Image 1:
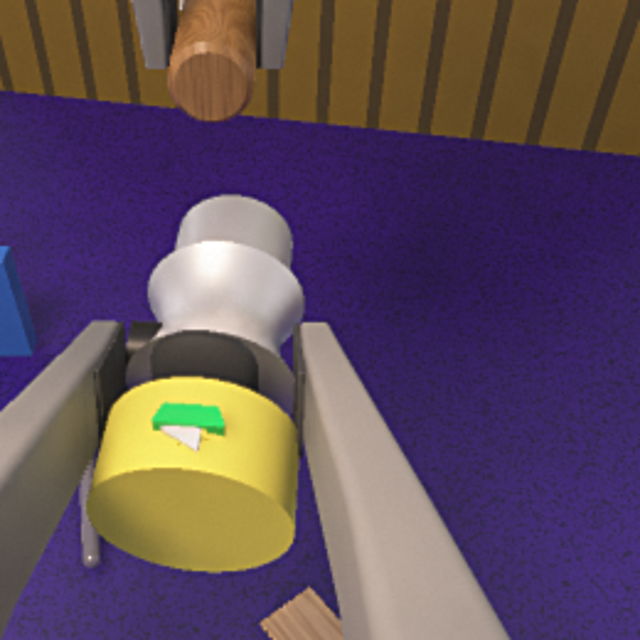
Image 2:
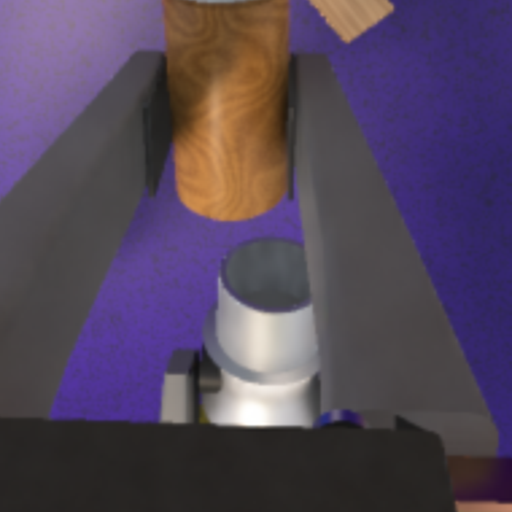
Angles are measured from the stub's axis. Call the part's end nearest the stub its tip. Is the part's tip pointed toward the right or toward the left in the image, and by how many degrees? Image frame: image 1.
Toward the right, 3°
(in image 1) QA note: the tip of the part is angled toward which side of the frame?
Right
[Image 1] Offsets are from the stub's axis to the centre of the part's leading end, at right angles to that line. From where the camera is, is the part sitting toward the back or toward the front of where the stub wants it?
back
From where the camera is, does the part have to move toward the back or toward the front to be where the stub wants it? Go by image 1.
front
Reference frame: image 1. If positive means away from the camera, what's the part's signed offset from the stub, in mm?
+18 mm
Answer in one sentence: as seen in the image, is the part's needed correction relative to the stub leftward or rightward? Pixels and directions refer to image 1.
Its needed correction is leftward.
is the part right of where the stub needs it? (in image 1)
yes
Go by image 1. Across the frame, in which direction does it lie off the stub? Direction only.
right
